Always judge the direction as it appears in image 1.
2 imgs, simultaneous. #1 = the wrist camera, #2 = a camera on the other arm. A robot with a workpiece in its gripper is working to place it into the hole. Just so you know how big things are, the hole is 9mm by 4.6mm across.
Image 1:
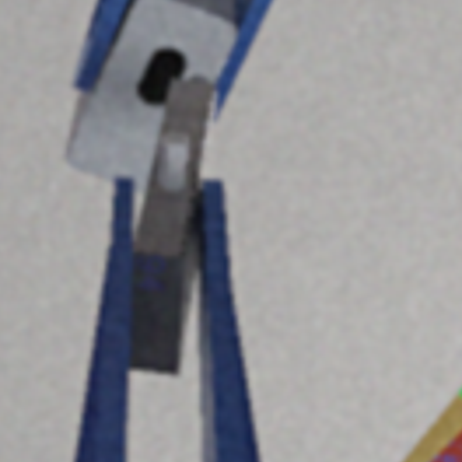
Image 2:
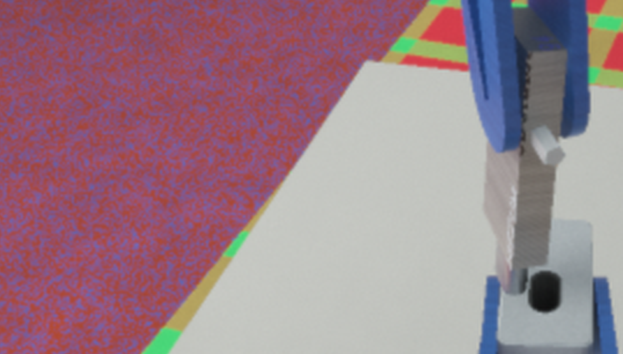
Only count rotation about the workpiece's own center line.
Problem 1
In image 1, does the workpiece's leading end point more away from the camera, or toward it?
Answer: away
